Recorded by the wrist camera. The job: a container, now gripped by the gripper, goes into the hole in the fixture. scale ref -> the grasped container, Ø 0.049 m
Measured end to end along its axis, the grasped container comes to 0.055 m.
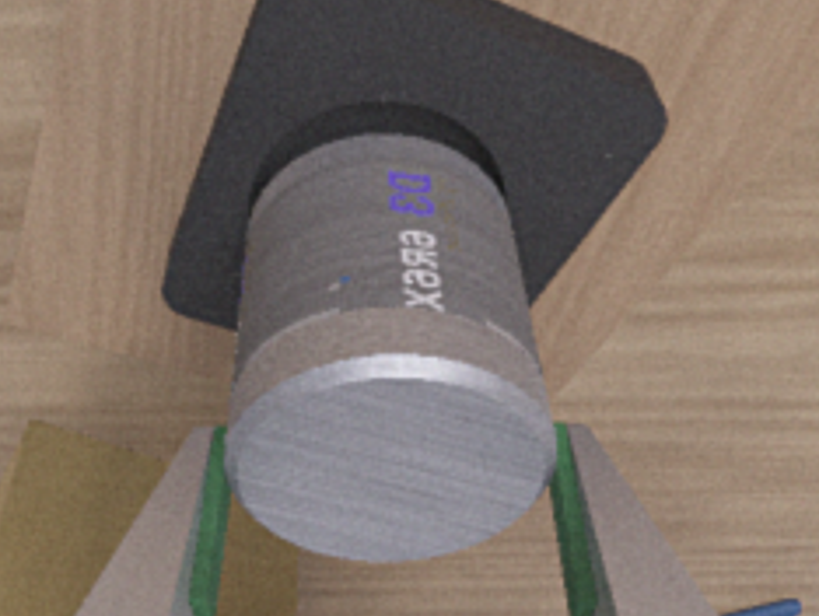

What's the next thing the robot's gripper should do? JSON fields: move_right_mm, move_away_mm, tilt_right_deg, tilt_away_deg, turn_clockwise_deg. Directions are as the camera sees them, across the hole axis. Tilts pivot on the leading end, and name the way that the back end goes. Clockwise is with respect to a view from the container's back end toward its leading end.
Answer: {"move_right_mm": 0.0, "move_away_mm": 0.3, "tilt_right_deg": 0, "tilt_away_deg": 0, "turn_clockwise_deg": 0}

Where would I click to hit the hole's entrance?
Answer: [376, 217]

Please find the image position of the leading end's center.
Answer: [377, 242]

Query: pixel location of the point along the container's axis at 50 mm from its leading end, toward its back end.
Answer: [388, 452]

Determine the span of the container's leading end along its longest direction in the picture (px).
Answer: 240 px

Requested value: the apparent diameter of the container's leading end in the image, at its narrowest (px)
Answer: 188 px

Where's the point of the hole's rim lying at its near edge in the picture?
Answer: [370, 101]

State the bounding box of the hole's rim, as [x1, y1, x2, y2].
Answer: [248, 101, 504, 310]

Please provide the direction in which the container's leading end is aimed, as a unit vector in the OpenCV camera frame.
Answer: [0.01, -0.74, 0.68]

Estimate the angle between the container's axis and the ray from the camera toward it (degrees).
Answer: 39 deg

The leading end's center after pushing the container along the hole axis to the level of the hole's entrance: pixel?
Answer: [376, 215]
